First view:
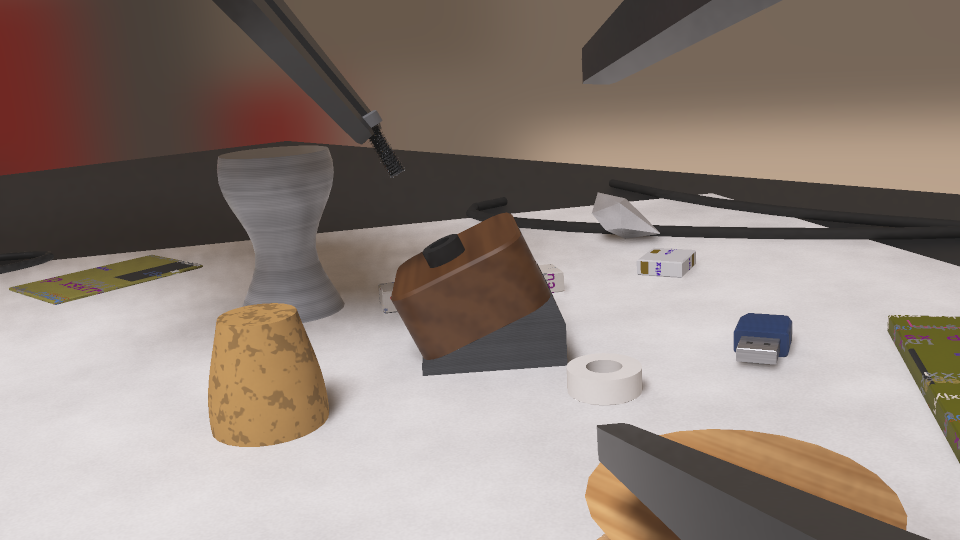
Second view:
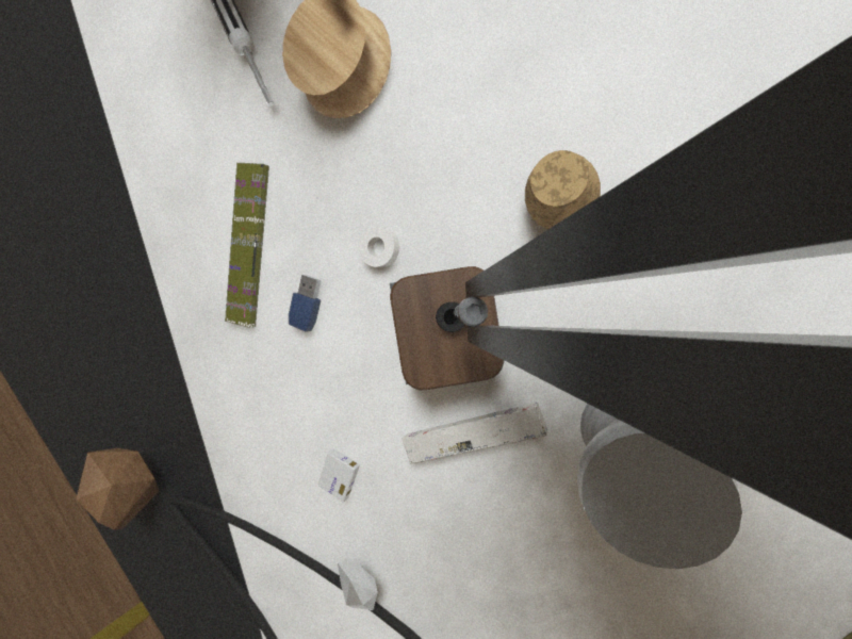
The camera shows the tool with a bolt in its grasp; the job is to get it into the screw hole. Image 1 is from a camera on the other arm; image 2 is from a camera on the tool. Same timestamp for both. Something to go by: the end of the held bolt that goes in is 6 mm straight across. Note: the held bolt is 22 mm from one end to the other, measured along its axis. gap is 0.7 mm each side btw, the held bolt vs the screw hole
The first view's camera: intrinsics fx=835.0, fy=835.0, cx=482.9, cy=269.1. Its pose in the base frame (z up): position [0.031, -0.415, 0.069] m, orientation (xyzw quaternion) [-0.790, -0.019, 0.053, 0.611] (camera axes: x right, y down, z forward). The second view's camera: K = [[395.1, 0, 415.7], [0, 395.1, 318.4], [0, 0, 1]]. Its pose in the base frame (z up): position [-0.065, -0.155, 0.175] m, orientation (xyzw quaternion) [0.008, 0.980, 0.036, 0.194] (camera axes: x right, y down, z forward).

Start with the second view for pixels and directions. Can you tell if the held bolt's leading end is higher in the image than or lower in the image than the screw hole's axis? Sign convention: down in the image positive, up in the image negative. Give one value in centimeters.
-0.19
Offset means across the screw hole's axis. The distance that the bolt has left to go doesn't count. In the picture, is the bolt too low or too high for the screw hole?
It's too high in the picture.
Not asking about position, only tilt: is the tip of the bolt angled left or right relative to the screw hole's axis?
Left
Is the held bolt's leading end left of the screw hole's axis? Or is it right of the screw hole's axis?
Right
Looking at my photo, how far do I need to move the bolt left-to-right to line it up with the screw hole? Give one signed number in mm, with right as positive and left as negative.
-0.9 mm
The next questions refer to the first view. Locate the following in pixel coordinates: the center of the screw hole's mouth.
(439, 242)
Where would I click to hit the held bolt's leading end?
(398, 174)
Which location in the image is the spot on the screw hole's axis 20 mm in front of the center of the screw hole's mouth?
(411, 190)
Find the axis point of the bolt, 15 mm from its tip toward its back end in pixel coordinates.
(374, 133)
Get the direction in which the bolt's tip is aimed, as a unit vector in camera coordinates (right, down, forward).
[0.49, 0.84, 0.23]
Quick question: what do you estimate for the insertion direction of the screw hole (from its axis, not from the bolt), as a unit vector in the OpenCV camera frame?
[0.45, 0.86, 0.24]
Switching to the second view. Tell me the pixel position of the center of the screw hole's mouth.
(451, 317)
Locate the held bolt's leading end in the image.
(461, 312)
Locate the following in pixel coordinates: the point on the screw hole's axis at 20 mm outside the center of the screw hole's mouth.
(457, 317)
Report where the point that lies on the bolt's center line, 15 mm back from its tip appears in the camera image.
(469, 311)
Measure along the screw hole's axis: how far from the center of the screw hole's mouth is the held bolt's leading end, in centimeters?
2.70 cm
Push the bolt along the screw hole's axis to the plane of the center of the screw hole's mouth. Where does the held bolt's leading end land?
(454, 312)
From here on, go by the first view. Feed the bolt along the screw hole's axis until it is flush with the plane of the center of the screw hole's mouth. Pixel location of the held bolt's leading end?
(436, 245)
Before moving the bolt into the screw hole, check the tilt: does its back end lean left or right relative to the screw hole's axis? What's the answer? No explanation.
Left
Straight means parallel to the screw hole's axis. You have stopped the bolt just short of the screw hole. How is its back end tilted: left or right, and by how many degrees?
Left, 3°
